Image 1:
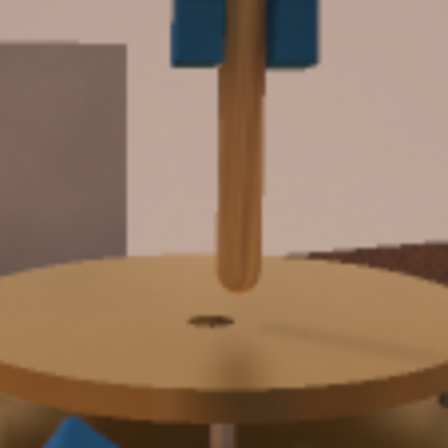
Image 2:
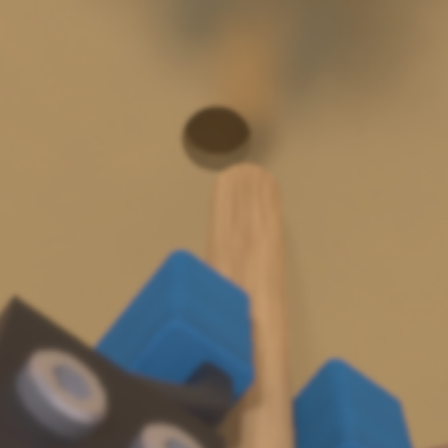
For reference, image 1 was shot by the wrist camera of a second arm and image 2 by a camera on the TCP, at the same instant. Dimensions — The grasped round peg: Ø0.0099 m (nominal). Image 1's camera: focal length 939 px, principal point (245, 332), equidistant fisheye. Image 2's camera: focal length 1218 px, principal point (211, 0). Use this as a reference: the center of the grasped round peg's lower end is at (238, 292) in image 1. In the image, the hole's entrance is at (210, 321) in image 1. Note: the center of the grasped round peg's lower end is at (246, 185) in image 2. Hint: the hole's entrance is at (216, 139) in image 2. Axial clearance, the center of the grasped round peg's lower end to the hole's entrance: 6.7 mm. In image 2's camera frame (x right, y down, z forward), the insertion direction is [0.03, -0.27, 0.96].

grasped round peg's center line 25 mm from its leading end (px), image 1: (240, 179)
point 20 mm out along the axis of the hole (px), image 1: (211, 232)
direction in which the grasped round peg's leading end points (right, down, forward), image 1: [-0.02, 0.97, 0.26]
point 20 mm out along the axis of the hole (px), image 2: (212, 197)
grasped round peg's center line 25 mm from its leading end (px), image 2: (244, 270)
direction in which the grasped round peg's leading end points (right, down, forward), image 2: [0.03, -0.27, 0.96]
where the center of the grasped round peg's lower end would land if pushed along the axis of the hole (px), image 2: (246, 166)
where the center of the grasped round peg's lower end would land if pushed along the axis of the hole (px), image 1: (237, 321)
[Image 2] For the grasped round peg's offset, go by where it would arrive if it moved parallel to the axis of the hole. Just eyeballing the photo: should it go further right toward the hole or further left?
It should go further left.
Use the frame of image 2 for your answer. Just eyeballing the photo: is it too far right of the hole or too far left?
It's too far right.
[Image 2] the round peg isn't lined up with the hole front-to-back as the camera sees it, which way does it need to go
forward, toward the camera
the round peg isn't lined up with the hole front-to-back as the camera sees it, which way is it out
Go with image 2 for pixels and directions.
back, away from the camera
